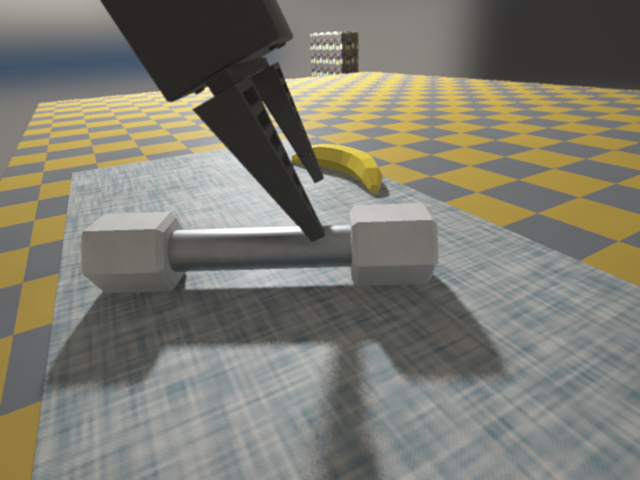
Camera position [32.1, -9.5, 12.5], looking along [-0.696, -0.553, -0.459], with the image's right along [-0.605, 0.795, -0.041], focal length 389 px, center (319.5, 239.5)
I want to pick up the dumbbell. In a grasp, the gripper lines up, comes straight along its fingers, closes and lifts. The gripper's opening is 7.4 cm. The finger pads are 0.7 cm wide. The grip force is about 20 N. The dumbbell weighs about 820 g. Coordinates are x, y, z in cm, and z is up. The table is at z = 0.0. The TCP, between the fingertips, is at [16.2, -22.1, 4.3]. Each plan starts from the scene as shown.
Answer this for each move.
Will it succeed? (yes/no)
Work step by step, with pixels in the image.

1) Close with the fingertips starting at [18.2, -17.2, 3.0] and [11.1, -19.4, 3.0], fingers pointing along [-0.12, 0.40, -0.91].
Open fingertips: [376, 263] and [402, 205]
Their height above the table: 3.0 cm
Way in: clear.
The fingers overlap it by 1.3 cm from their tips.
They meet a corner or a slope.
That's too steep for friction to hold.
Answer: no

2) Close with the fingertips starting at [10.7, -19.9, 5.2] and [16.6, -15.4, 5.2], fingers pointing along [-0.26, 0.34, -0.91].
Open fingertips: [400, 168] and [431, 217]
Their height above the table: 5.2 cm
Way in: clear.
Between the pads: nothing. They close 1.2 cm short of it.
Answer: no

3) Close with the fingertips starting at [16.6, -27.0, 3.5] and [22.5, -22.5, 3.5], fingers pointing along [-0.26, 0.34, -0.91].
Open fingertips: [254, 202] and [230, 261]
Their height above the table: 3.5 cm
Way in: clear.
Between the pads: nothing. They close 0.2 cm short of it.
Answer: no
